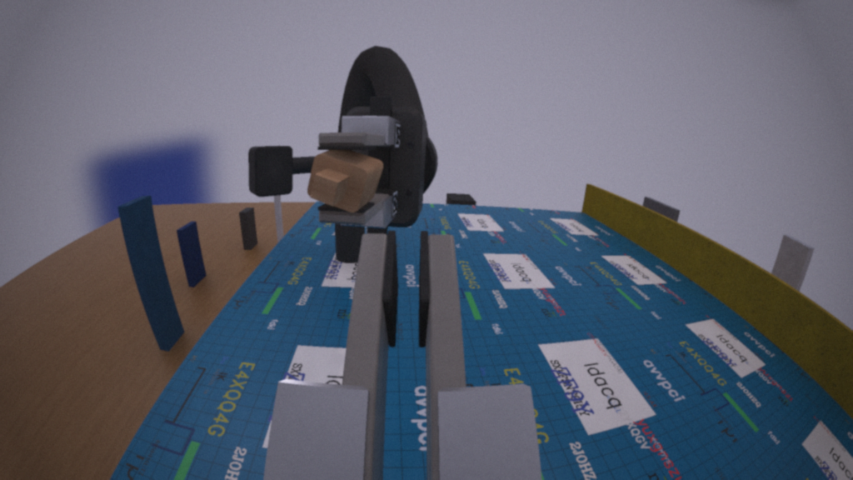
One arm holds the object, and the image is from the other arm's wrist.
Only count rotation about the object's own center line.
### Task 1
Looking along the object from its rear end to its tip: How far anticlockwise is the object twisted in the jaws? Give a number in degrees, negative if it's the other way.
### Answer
+17
